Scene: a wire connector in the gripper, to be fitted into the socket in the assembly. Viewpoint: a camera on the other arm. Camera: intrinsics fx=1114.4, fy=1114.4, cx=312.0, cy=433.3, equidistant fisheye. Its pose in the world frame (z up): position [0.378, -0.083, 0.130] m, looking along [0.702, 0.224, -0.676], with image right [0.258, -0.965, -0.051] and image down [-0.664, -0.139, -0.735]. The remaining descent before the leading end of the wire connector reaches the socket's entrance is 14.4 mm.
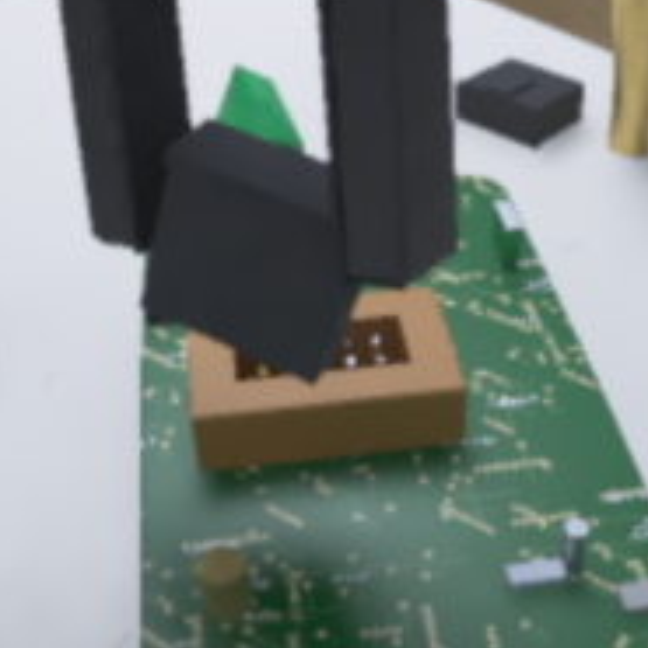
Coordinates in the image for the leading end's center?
(241, 326)
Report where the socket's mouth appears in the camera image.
(319, 347)
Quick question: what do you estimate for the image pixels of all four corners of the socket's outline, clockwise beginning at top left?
(231, 332), (398, 314), (412, 363), (235, 382)
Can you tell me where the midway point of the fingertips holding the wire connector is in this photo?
(263, 252)
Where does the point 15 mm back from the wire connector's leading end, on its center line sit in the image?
(270, 226)
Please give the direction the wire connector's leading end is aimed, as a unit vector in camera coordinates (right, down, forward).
[-0.27, 0.72, 0.64]
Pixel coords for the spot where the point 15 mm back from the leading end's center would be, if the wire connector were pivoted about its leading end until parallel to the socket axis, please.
(229, 224)
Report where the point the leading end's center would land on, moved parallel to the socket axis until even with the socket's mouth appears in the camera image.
(251, 412)
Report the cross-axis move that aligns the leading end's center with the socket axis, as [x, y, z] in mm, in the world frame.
[15.3, -5.4, 0.0]
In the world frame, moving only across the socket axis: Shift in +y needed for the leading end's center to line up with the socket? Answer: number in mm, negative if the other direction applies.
-5.4
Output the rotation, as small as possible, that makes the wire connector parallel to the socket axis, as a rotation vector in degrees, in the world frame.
[-18, -6, 0]
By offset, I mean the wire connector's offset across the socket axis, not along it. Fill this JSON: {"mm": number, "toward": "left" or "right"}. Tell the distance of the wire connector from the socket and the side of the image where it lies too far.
{"mm": 10.1, "toward": "left"}
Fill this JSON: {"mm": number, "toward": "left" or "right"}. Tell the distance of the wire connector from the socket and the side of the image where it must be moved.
{"mm": 10.1, "toward": "right"}
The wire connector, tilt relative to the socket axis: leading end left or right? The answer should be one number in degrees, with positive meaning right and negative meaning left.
-18
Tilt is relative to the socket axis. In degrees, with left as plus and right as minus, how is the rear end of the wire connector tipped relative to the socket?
-18°
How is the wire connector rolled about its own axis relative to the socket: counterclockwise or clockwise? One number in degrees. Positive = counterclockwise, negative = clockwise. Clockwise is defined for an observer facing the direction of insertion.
-26
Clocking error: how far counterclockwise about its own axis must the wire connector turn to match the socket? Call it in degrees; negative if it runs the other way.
26
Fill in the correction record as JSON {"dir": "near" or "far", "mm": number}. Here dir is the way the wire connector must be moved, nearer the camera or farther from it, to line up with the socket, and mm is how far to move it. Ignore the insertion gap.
{"dir": "far", "mm": 12.7}
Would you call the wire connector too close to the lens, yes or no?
Yes
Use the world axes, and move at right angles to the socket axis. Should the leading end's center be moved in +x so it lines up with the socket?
yes
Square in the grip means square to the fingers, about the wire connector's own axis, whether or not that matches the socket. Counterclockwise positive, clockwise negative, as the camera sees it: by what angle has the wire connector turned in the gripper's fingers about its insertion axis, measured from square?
15°
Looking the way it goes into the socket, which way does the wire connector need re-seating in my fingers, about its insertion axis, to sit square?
Clockwise
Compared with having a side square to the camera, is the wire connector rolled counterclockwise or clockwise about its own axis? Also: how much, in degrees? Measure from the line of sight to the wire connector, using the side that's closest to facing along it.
13° clockwise
